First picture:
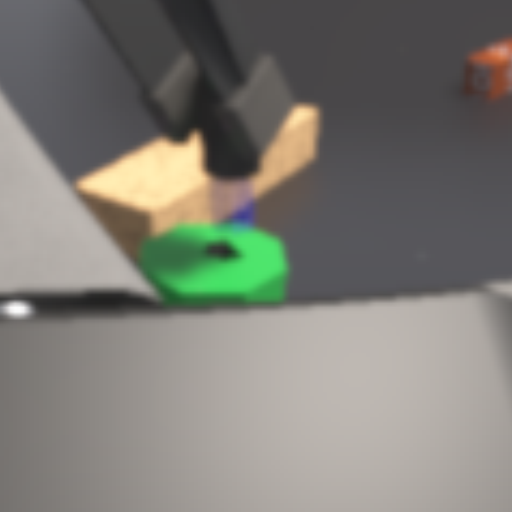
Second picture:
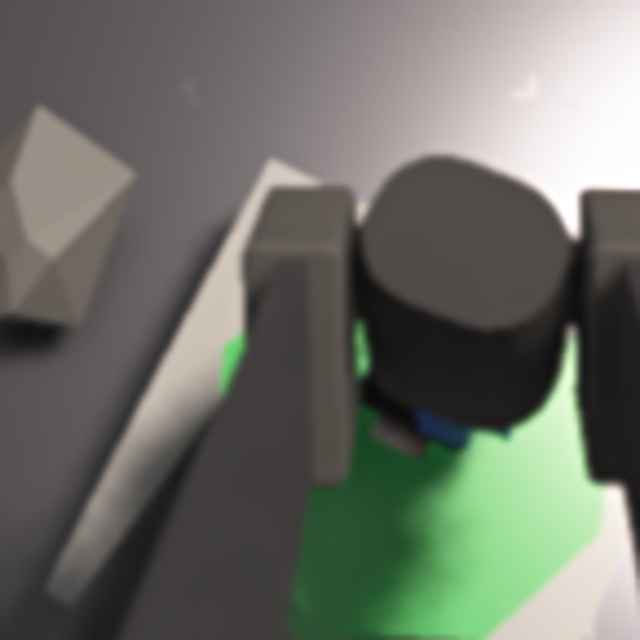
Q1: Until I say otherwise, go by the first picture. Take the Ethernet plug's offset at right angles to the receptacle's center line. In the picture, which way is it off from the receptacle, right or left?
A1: right
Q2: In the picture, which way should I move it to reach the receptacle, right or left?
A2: left
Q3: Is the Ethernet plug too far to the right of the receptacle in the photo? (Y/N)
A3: Y
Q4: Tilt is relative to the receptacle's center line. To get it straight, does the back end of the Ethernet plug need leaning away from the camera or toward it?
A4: Toward the camera
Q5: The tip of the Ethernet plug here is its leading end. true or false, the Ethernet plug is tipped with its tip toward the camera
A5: true
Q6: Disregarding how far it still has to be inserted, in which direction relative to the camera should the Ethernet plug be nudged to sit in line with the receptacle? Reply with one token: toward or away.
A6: away
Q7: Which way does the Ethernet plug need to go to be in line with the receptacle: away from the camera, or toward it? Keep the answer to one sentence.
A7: It needs to go away from the camera.
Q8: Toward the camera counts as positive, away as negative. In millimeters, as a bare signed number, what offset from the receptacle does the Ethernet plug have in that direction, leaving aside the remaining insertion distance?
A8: 2.8
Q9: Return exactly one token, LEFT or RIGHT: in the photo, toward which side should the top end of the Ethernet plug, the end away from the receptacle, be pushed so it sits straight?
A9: RIGHT
